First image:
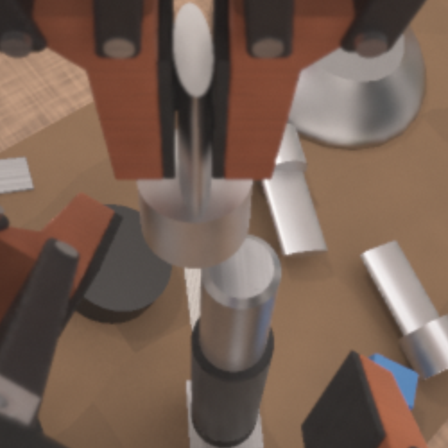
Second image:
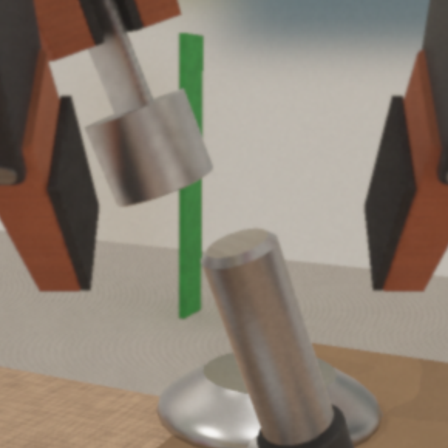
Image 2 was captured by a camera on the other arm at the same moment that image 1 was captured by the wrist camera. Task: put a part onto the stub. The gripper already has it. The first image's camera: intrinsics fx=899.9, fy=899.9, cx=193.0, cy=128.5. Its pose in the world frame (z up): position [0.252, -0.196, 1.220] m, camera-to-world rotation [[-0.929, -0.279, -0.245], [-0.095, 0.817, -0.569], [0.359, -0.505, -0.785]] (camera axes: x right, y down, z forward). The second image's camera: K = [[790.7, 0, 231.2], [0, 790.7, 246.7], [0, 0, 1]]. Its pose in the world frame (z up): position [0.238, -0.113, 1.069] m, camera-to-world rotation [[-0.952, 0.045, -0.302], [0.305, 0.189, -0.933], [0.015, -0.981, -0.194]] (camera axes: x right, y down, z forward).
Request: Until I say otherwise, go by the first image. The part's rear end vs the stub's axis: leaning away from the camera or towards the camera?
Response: Away

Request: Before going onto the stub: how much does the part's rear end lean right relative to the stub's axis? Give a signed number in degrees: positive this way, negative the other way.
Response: -1

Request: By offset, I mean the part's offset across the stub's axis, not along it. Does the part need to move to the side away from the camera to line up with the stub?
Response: No

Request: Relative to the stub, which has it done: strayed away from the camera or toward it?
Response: away

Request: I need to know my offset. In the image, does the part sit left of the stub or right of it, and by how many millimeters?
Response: Left of it, 11.6 mm

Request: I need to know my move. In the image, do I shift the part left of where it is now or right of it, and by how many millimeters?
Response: Right of it, 11.6 mm
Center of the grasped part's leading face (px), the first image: [195, 221]
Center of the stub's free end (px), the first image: [241, 267]
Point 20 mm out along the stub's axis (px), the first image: [245, 233]
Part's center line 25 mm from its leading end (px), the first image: [194, 158]
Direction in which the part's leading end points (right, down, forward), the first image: [0.01, 0.61, 0.79]
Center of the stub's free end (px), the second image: [236, 242]
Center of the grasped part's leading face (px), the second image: [165, 186]
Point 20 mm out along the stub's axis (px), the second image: [211, 168]
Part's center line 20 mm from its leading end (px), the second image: [133, 107]
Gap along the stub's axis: 19.6 mm
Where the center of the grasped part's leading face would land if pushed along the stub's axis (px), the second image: [191, 259]
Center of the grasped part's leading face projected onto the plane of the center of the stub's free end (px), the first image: [194, 255]
